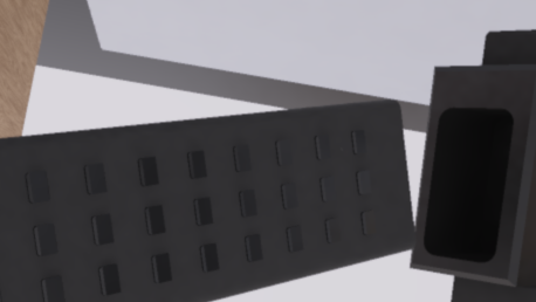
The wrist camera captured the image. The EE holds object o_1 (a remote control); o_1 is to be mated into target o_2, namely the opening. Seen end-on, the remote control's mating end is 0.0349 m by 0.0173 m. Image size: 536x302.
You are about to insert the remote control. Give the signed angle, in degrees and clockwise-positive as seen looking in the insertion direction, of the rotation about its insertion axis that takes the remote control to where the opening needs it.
+10°

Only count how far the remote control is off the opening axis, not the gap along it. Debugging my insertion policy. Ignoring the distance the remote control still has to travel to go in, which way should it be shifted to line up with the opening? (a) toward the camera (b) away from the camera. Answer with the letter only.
a

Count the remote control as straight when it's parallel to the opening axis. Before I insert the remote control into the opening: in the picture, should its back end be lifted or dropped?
Lifted
